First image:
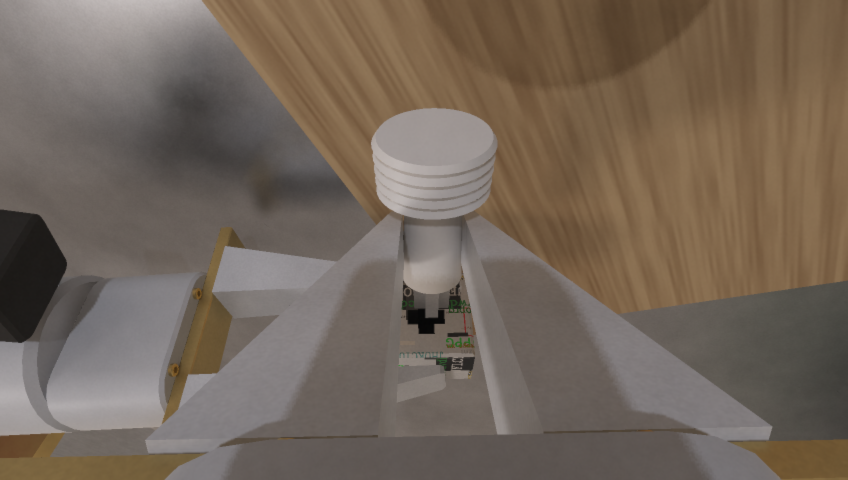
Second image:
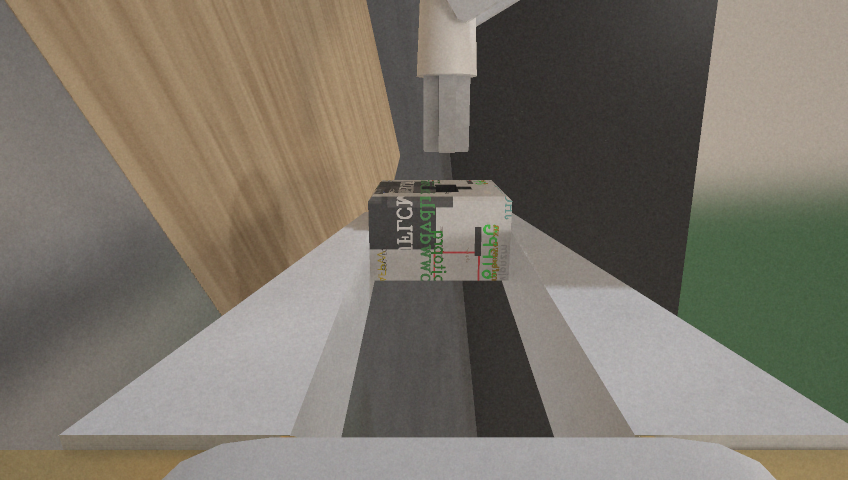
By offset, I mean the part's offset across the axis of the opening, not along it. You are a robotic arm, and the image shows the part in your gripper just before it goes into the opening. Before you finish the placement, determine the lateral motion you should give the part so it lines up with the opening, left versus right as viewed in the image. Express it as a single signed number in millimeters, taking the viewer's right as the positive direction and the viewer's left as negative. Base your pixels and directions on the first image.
-2 mm

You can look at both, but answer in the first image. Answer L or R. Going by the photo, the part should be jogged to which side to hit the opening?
L

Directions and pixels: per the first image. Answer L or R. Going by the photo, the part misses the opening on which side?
R
